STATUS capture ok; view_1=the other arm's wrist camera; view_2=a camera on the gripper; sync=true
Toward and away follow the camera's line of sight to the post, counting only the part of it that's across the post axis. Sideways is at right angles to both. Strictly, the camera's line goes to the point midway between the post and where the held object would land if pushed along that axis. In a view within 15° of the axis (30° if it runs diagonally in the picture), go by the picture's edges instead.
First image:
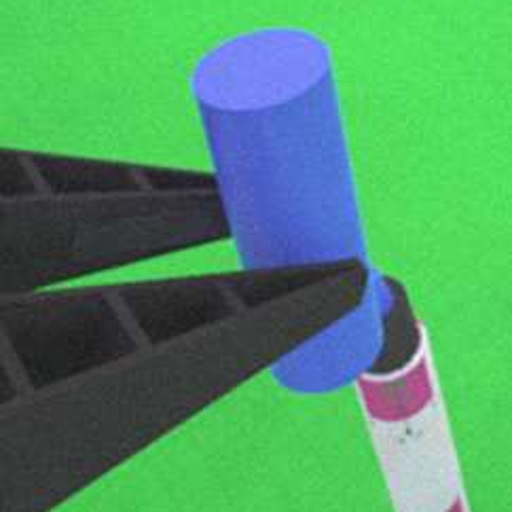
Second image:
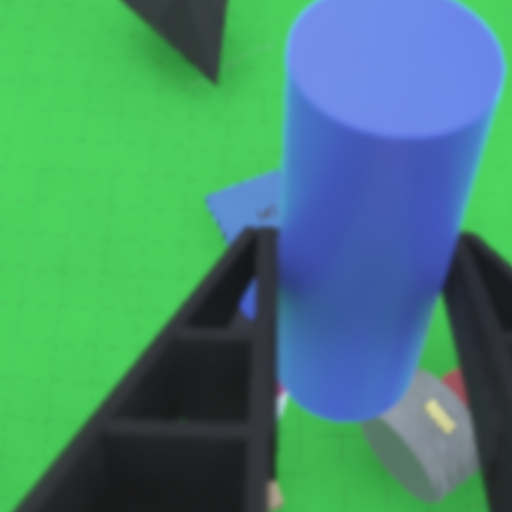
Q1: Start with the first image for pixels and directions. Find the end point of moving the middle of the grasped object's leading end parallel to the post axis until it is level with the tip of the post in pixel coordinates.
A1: (330, 360)
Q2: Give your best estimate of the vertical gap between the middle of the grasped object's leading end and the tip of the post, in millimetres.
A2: 4.0 mm
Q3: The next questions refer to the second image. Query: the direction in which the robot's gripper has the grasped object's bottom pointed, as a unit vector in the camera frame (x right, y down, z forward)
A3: [-0.07, 0.64, 0.77]
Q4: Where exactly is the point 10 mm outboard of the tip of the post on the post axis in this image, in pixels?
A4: (274, 242)
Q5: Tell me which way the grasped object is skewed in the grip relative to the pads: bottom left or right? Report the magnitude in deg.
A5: 0 degrees
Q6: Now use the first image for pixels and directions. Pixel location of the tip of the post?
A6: (366, 274)
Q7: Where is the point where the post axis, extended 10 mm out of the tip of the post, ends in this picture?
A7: (356, 237)
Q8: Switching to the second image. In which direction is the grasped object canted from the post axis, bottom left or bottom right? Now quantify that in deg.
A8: Right, 6 degrees
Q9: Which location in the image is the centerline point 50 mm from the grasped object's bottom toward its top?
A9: (390, 89)
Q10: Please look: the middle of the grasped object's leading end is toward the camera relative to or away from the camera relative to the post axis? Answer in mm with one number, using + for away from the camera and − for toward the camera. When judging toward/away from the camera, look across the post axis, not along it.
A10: -10.1
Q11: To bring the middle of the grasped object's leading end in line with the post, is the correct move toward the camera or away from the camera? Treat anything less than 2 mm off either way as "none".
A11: Away
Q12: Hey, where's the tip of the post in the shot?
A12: (267, 277)
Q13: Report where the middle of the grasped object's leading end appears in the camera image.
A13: (345, 358)
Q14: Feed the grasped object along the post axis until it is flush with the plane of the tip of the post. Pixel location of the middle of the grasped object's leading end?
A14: (340, 370)
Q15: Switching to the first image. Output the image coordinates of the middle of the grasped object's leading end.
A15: (325, 346)
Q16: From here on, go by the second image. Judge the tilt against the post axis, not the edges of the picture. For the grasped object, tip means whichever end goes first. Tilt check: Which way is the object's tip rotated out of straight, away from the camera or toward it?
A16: The tip is rotated 4° toward the camera.
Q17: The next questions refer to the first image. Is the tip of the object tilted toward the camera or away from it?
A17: toward
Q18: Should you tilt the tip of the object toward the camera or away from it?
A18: away
